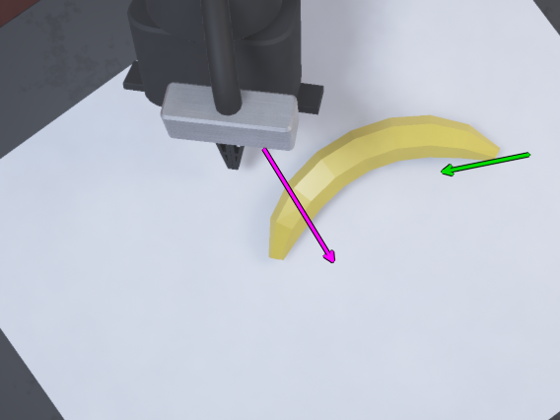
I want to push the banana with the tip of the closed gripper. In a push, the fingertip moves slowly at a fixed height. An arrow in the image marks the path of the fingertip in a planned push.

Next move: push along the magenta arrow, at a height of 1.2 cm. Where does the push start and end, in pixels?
From (264, 149) to (332, 260)

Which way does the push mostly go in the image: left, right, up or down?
down

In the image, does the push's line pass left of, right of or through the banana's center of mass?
Left of it

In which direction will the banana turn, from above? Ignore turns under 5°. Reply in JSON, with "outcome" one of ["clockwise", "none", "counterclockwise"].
{"outcome": "counterclockwise"}
